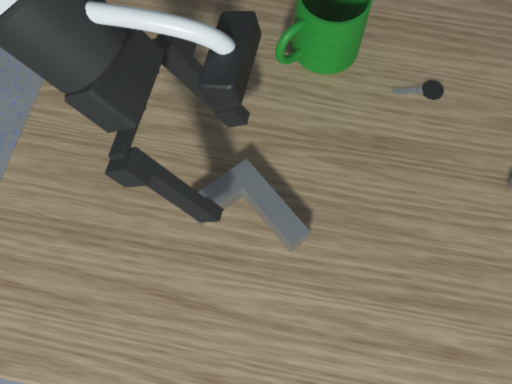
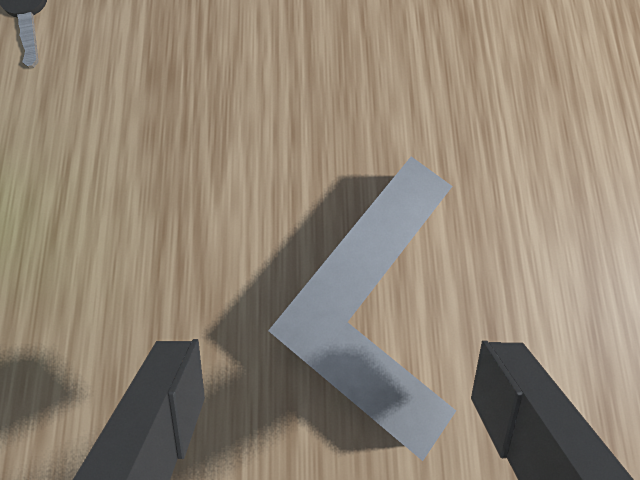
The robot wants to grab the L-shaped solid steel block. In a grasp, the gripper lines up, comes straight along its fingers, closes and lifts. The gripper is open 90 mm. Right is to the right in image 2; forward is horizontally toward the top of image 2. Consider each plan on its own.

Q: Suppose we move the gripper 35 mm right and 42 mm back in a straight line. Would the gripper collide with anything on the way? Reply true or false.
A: false

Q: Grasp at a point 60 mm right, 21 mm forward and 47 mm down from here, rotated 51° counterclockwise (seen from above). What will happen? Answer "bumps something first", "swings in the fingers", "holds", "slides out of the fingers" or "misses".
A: bumps something first

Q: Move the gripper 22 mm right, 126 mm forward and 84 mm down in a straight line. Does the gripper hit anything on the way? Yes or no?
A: Yes
